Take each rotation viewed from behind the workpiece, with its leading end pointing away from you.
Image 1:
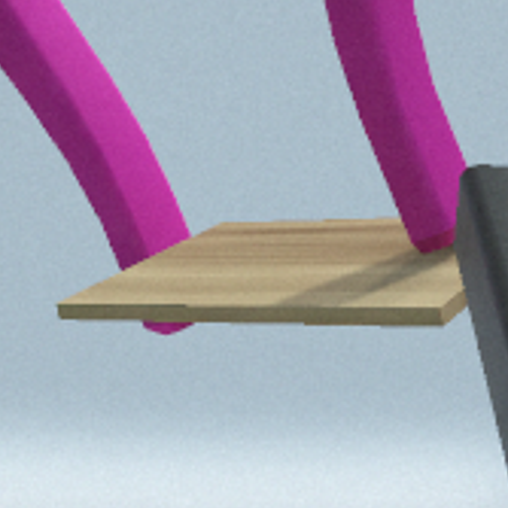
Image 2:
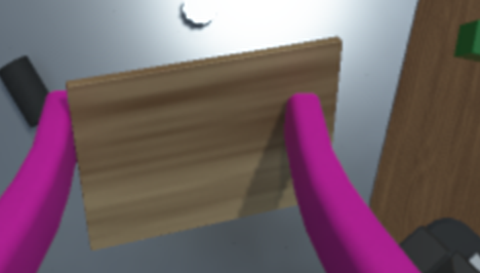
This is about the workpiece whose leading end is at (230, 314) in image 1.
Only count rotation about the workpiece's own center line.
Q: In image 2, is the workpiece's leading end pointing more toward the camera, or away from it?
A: Away

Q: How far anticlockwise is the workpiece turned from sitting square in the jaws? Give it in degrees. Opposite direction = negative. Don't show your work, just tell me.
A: 16

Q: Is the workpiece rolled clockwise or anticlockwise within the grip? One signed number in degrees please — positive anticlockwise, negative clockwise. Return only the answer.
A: 16
